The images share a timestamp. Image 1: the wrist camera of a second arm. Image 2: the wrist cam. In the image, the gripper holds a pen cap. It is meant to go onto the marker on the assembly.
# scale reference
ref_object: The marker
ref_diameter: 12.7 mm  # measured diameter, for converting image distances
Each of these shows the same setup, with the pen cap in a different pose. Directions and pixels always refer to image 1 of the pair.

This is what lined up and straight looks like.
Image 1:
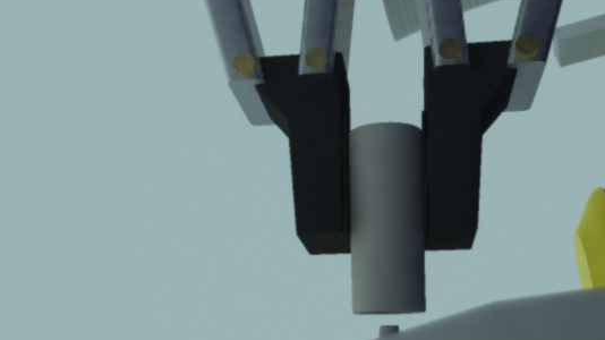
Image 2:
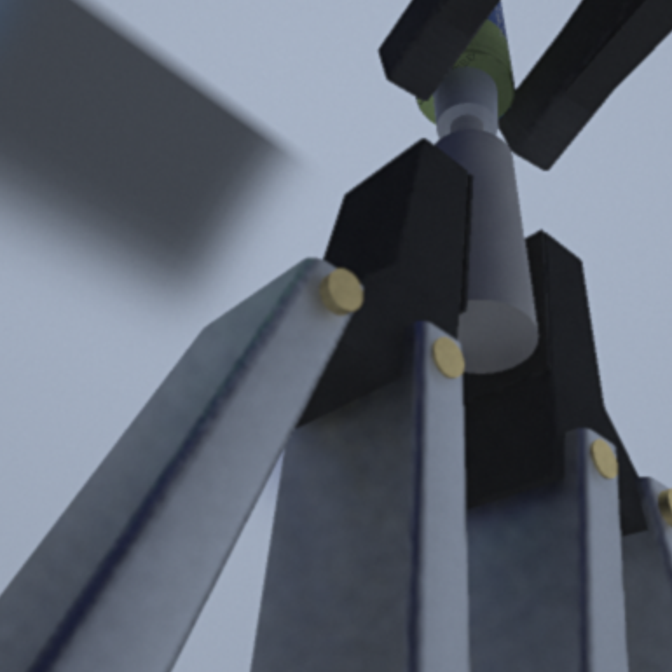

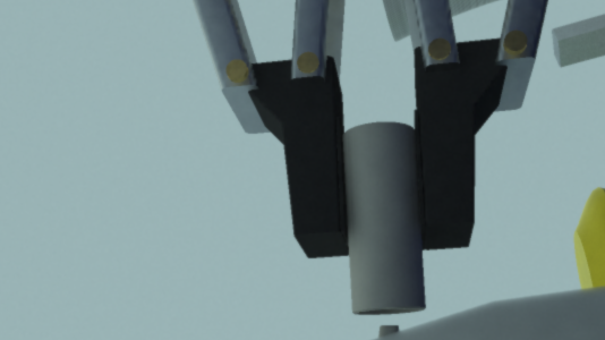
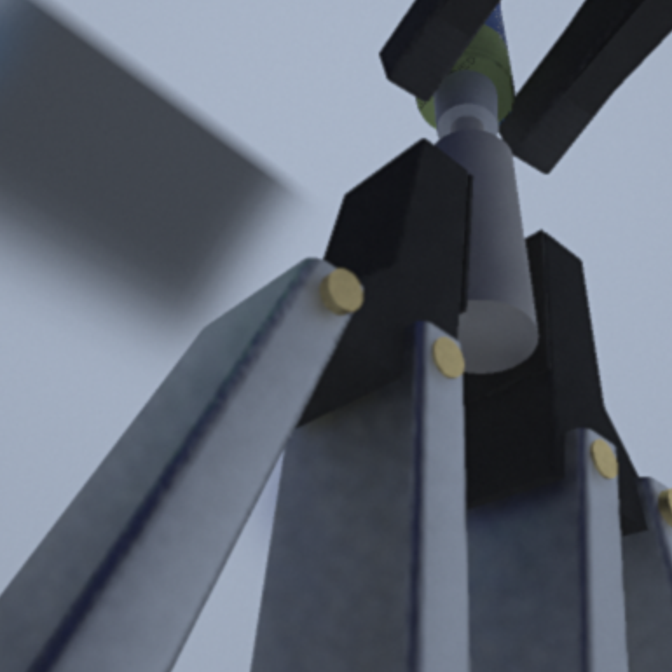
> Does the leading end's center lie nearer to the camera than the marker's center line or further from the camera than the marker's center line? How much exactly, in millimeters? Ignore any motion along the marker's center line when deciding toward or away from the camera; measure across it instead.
0.0 mm
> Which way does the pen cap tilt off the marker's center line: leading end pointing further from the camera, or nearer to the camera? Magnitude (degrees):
2° nearer
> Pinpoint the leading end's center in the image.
[388, 311]
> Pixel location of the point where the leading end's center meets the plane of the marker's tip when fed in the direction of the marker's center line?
[389, 325]

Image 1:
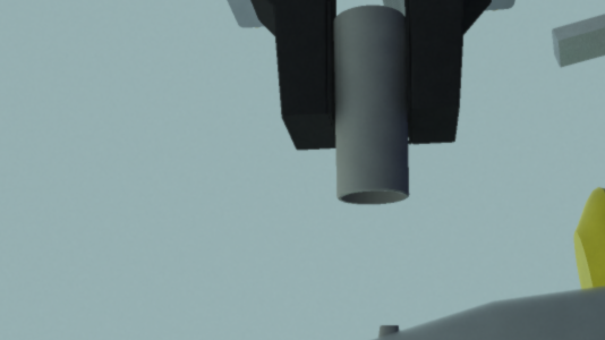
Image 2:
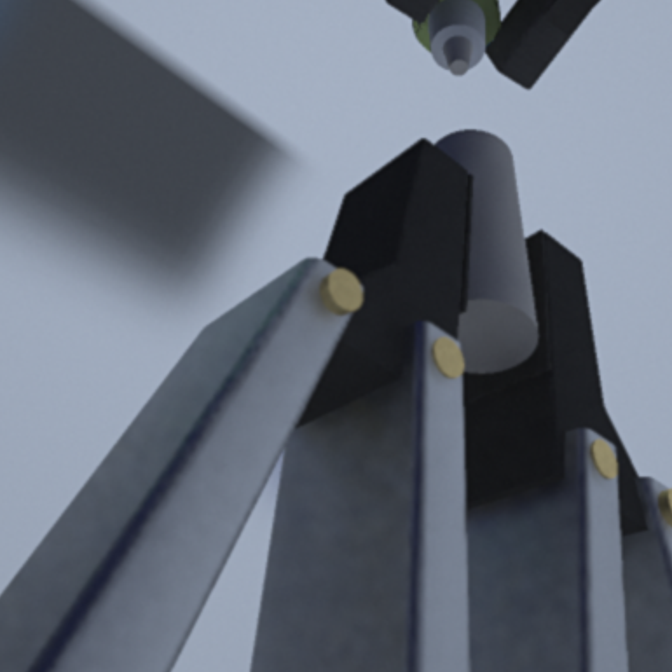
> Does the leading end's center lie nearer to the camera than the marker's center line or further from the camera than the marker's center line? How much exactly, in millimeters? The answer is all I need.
1.5 mm further
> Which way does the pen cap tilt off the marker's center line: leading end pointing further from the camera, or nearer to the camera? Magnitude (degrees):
0°
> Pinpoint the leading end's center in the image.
[372, 197]
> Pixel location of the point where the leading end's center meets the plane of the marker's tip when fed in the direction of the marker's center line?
[375, 325]

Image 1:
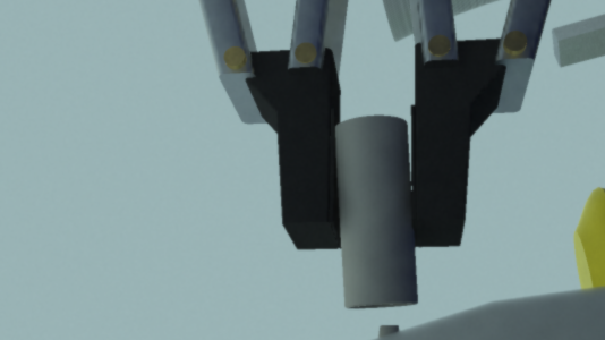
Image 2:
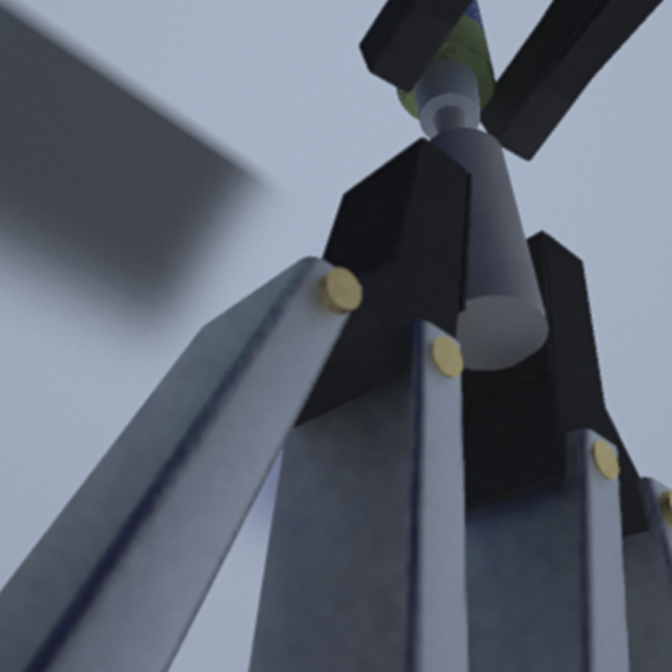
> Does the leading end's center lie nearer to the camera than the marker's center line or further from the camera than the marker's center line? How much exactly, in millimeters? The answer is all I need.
0.1 mm further
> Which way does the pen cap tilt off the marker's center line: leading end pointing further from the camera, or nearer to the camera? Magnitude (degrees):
0°
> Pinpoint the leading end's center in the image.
[381, 306]
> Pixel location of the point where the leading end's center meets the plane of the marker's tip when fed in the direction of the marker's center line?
[381, 325]
